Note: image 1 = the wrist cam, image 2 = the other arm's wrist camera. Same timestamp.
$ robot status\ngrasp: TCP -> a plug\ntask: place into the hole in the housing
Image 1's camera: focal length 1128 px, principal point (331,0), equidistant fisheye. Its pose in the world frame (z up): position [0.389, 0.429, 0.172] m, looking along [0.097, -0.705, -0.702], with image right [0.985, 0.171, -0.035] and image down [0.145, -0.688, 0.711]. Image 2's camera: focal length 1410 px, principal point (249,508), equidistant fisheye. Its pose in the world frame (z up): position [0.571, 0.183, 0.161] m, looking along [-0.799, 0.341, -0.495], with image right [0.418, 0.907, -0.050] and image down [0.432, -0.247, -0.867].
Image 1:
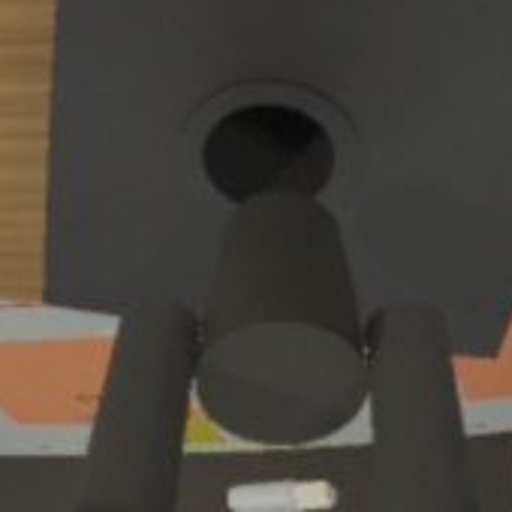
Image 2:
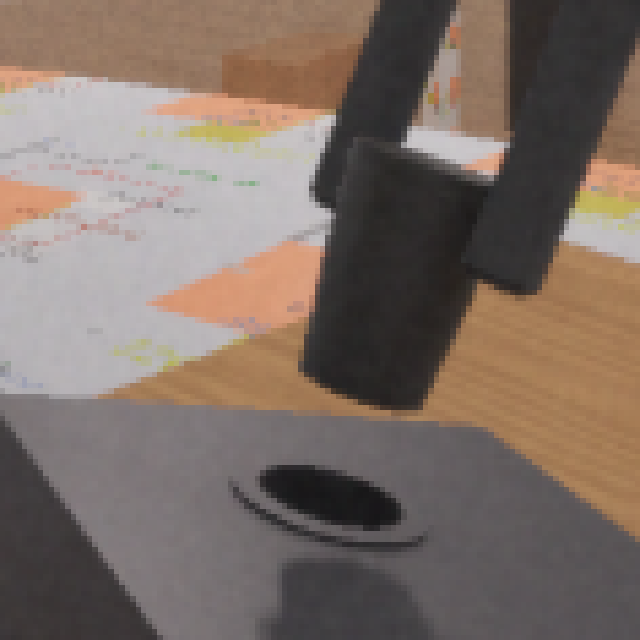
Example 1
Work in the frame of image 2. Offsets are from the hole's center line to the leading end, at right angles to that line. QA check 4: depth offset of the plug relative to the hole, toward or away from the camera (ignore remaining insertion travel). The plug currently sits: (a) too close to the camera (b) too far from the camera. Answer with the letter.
a
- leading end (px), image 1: (281,240)
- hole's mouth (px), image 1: (268,159)
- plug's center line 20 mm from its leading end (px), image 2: (403,258)
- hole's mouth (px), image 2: (331,495)

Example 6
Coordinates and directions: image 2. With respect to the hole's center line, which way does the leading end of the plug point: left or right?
left

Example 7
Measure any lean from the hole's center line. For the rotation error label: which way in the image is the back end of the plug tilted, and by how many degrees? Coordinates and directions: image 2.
Right, 3°

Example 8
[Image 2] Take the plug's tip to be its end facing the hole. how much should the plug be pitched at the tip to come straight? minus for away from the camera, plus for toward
-2°
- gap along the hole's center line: 19.0 mm
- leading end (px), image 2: (360,386)
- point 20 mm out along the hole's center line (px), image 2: (364,374)
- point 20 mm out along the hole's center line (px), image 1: (265,231)
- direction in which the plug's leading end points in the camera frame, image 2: [-0.29, 0.90, 0.34]
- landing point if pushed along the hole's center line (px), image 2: (329,503)
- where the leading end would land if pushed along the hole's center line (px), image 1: (283,170)
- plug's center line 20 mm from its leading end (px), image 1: (281,319)

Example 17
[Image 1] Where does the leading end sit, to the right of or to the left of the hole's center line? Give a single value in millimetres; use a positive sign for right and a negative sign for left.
2.7

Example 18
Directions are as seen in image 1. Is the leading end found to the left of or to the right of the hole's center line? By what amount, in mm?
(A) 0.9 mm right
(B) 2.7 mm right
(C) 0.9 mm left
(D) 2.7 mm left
B
